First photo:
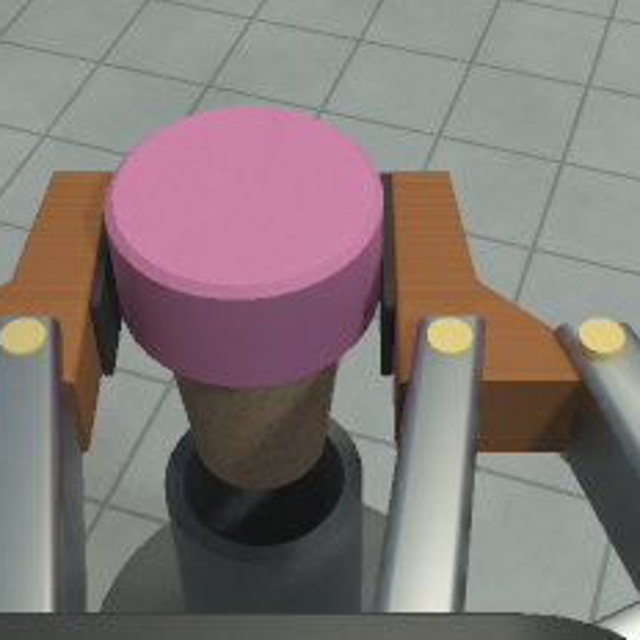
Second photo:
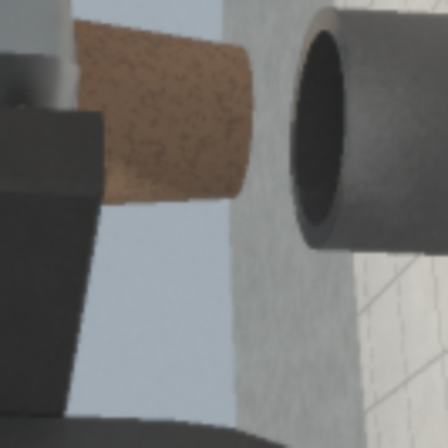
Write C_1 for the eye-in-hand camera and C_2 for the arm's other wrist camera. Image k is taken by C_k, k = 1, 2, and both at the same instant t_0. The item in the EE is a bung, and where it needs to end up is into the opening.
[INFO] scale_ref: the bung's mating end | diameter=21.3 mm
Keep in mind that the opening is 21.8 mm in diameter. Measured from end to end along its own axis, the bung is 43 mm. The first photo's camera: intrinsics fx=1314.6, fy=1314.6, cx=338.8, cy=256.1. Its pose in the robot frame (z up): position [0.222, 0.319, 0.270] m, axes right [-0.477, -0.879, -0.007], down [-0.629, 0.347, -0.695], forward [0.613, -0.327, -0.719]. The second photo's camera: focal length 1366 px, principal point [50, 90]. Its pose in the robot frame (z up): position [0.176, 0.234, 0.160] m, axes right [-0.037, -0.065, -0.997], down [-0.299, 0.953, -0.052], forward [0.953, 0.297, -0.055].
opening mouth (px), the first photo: [263, 476]
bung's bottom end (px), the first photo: [261, 434]
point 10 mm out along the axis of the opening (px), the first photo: [260, 431]
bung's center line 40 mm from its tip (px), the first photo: [245, 213]
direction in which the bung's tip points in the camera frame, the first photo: [0.00, 0.70, 0.72]
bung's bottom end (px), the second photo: [237, 122]
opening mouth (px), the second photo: [318, 128]
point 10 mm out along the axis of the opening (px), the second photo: [228, 123]
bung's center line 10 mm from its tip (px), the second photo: [147, 117]
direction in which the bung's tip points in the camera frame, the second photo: [1.00, 0.06, 0.06]
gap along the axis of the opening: 9.0 mm
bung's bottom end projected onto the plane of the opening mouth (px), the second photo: [318, 126]
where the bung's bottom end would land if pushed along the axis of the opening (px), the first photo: [264, 474]
